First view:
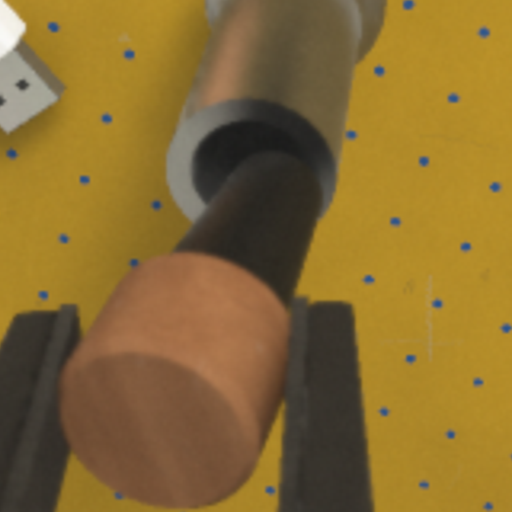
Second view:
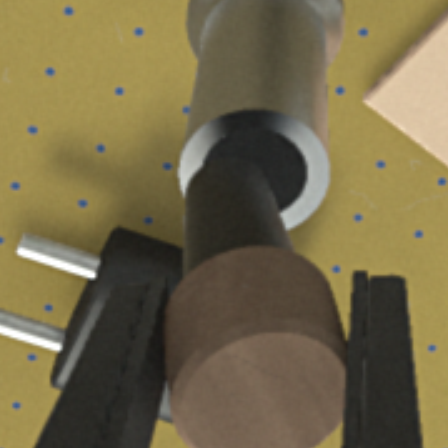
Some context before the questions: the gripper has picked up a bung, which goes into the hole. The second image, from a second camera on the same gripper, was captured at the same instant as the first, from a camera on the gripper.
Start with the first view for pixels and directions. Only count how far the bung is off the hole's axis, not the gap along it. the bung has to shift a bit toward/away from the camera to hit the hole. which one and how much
away, 0.9 mm
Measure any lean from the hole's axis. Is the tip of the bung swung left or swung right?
It's swung right.
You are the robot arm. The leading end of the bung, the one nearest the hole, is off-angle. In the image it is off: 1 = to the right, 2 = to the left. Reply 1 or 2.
1
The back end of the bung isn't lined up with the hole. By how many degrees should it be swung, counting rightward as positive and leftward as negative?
+8.9°
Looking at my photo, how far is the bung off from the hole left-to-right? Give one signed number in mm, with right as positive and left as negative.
+3.4 mm
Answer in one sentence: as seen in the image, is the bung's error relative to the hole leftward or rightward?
Its error is rightward.
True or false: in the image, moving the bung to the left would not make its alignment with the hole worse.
True
